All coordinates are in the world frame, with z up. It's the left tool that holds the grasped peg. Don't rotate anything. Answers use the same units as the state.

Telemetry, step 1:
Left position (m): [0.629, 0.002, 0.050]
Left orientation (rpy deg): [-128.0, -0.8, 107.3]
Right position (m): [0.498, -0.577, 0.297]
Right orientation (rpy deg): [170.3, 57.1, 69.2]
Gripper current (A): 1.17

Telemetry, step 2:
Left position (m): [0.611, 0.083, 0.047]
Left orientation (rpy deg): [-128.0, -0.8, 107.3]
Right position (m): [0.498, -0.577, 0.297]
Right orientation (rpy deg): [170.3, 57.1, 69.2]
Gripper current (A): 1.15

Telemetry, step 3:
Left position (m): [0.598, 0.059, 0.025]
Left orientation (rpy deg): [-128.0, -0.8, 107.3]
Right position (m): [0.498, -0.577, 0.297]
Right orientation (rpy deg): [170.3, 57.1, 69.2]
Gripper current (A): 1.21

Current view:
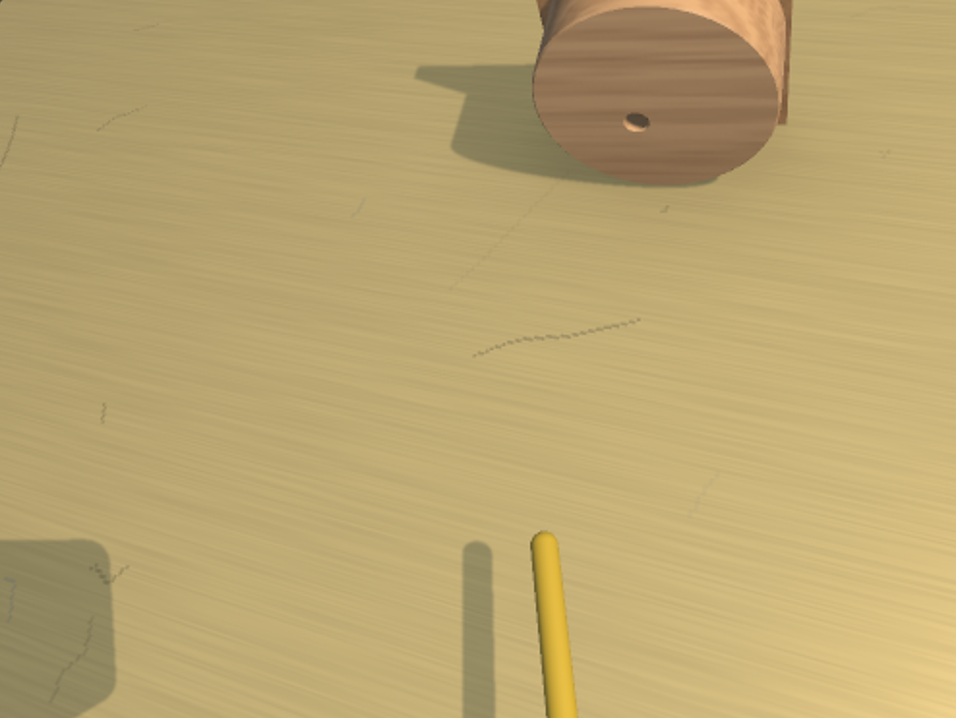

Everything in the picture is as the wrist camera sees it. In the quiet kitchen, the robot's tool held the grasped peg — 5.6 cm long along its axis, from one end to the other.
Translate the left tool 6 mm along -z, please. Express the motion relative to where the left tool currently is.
[0.000, 0.000, -0.006]
